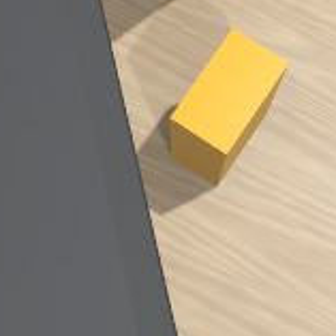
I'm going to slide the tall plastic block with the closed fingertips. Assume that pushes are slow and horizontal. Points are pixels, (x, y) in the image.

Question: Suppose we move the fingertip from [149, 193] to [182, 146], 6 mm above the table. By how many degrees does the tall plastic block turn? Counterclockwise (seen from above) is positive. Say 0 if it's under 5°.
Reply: -33
